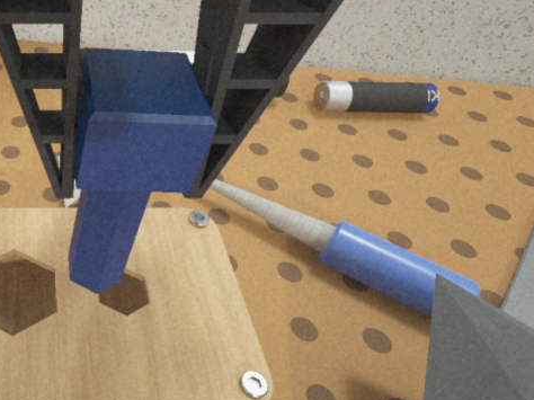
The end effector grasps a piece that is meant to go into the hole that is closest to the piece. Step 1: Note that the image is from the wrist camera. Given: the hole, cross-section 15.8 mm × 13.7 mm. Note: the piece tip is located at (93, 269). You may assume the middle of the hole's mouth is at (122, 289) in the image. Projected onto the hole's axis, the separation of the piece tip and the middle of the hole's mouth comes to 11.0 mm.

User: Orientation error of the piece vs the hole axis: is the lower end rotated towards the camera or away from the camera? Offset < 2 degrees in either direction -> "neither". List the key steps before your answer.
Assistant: Lower end at (93, 269)
50 mm back along its center line: (133, 119)
If it were straight, that would be at (119, 115)
The difference has a component of 1.2 px towards the camera
At about 3.3 px/mm, that's 1.2 / 3.3 = 0.4 mm
Its upper end leans asin(0.4 / 50) = 0° that way
Answer: neither

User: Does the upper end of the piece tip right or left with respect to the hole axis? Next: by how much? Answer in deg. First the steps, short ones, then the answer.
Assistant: Lower end at (93, 269)
50 mm back along its center line: (133, 119)
If it were straight, that would be at (119, 115)
The difference has a component of 14.8 px right
At about 5.45 px/mm, that's 14.8 / 5.45 = 2.7 mm
Its upper end leans asin(2.7 / 50) = 3° that way, so its lower end points left
Answer: 3 degrees right

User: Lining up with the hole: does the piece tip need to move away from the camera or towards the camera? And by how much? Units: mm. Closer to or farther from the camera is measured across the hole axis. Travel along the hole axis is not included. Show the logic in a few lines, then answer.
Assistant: Lower end at (93, 269), hole at (122, 289)
Gap along the axis ≈ 11.0 mm
Pushed straight in, it lands at (89, 292)
Its miss has a component of 11.0 px towards the camera
Scale that way ≈ 3.18 px/mm
Offset = 11.0 / 3.18 = 3.5 mm
Answer: 3.5 mm away

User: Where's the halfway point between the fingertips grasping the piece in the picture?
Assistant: (125, 188)

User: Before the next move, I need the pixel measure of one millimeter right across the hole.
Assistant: 3.8

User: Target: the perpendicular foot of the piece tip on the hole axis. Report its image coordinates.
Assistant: (128, 266)
